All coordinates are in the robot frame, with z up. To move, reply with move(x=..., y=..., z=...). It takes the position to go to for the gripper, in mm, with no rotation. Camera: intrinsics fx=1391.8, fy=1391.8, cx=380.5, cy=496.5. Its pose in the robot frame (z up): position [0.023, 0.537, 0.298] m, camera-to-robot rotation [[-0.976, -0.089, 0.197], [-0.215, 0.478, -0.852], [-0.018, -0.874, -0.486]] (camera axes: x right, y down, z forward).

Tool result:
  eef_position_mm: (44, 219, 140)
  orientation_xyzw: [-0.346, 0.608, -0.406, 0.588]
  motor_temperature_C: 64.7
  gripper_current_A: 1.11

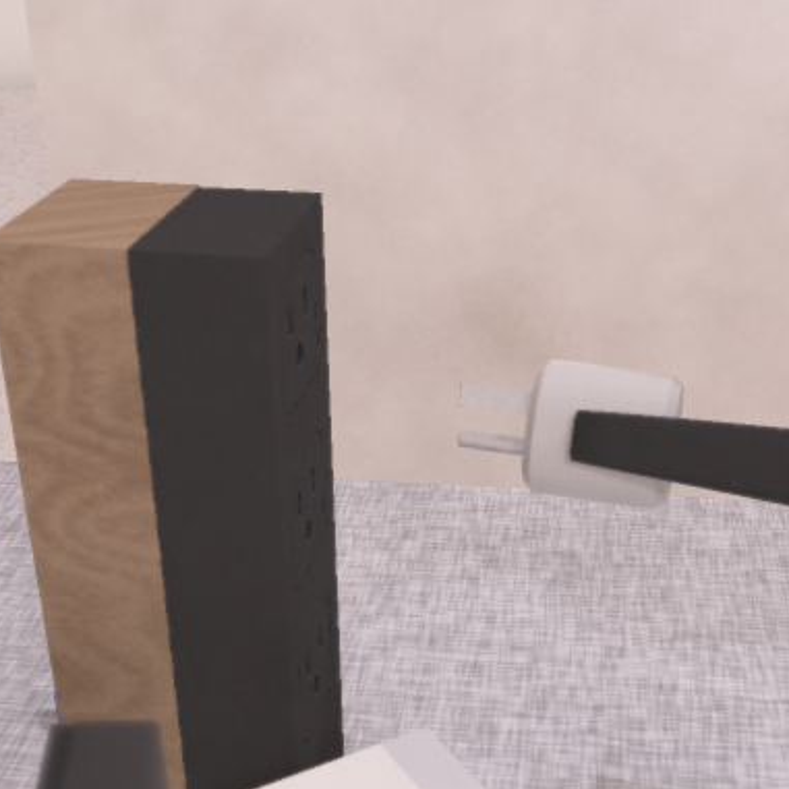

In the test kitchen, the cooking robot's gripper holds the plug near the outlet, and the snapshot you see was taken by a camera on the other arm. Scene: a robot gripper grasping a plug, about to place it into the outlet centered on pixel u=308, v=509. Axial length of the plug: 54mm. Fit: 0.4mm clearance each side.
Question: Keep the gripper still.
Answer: move(x=44, y=219, z=140)
